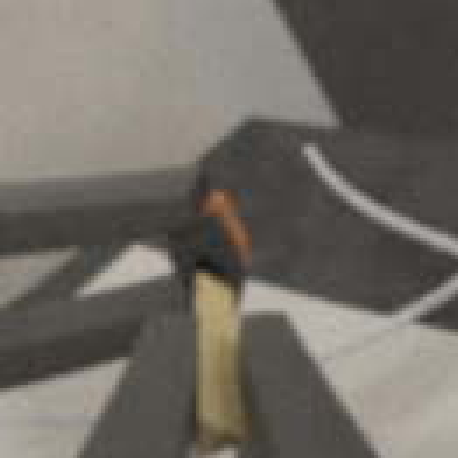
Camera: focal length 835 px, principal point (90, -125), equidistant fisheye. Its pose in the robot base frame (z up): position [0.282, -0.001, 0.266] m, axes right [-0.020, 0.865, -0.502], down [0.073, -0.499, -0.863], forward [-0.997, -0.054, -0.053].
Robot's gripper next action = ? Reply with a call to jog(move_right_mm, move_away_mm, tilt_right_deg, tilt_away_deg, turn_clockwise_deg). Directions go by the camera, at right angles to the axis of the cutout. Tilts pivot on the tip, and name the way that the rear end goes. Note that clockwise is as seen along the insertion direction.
jog(0.0, -0.1, 0, 0, 0)
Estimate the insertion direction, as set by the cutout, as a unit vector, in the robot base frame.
[-0.98, 0.00, -0.18]
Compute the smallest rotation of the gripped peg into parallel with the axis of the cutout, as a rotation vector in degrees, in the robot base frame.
[0, 0, 0]
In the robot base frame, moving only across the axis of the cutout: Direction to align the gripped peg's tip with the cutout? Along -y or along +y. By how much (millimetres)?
0.0 mm
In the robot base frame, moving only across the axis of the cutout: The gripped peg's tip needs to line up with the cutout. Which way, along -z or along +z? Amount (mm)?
0.1 mm +z
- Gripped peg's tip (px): (208, 289)
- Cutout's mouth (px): (207, 270)
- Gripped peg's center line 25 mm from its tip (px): (210, 345)
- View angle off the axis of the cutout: 22 degrees
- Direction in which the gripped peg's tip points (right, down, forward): [0.12, 0.08, 0.99]
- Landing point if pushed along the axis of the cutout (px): (207, 271)
